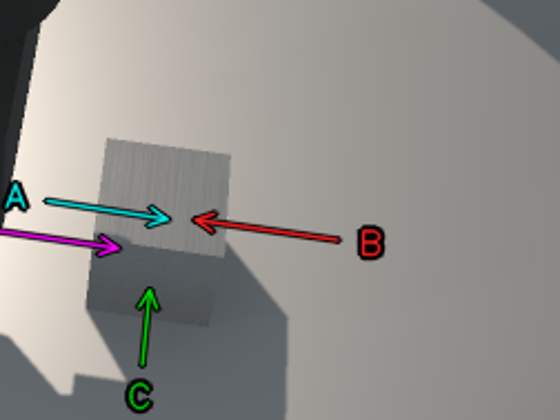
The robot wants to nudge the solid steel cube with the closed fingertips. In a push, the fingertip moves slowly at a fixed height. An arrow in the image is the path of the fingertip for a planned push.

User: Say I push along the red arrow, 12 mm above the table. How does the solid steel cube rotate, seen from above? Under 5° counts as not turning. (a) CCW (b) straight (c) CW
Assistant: a
